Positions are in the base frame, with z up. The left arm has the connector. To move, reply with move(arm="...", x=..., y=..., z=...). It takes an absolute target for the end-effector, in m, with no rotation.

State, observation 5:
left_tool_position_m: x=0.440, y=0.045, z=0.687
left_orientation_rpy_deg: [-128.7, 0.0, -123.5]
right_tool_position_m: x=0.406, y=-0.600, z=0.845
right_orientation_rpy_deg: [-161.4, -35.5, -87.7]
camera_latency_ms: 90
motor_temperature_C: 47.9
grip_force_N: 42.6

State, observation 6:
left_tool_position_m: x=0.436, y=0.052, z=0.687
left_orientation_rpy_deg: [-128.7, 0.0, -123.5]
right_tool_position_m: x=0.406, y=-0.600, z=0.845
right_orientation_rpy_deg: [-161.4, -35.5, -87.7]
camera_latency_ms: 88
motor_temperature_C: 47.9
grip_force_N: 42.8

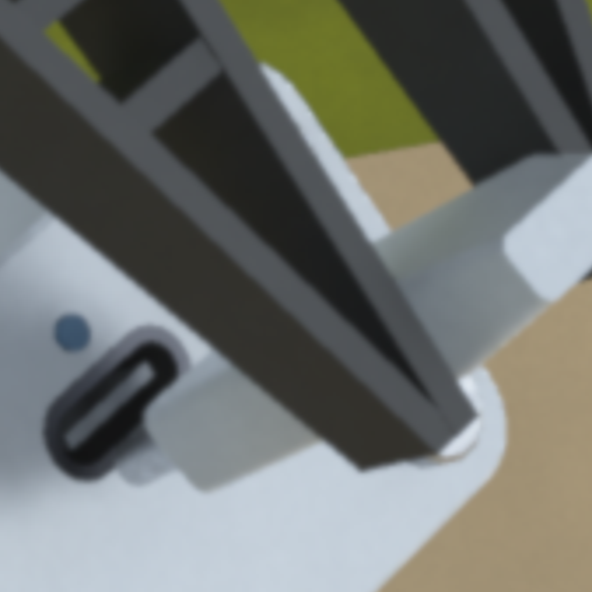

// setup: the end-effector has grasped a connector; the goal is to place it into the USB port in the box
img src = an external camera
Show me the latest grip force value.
42.8 N

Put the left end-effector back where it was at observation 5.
move(arm="left", x=0.440, y=0.045, z=0.687)

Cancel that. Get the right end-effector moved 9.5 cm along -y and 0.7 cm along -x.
move(arm="right", x=0.399, y=-0.695, z=0.845)
